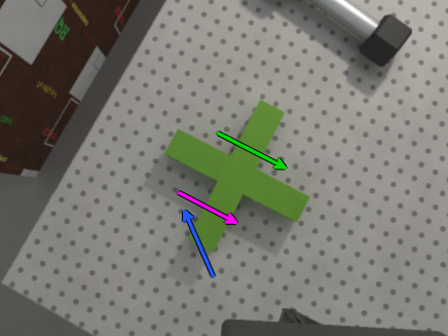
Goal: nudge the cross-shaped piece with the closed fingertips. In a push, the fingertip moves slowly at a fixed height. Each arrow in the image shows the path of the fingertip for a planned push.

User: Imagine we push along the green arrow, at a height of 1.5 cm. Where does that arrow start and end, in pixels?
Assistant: From (218, 133) to (284, 167)

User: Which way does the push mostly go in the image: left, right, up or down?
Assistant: right

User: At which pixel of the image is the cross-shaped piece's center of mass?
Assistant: (236, 175)

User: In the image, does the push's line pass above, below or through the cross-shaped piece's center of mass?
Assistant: Above it

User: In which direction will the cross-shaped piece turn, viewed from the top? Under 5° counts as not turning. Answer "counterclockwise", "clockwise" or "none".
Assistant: clockwise
